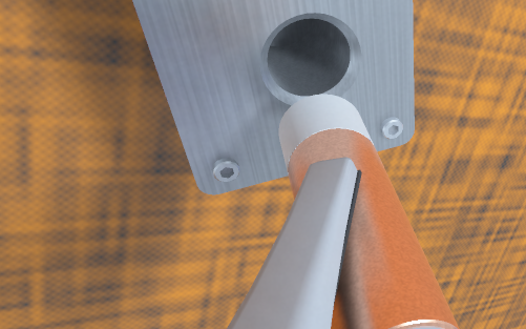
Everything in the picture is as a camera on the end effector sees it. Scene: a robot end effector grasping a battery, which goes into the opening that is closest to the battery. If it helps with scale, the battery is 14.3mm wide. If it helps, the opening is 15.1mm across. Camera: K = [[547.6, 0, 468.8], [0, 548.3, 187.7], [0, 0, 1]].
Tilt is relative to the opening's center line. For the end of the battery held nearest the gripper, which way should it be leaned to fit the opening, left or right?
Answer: right

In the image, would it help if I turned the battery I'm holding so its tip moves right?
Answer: No

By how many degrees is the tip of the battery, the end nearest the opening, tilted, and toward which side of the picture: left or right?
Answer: 6° to the right

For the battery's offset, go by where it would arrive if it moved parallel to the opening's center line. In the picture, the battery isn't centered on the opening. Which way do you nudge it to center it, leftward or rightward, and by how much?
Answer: Rightward, 5.1 mm

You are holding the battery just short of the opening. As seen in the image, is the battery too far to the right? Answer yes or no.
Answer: No

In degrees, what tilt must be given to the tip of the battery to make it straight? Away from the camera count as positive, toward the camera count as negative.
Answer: -4°

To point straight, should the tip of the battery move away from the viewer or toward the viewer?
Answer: toward

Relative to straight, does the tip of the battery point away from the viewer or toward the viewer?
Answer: away

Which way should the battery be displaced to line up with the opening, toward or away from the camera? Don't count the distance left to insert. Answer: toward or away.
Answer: toward
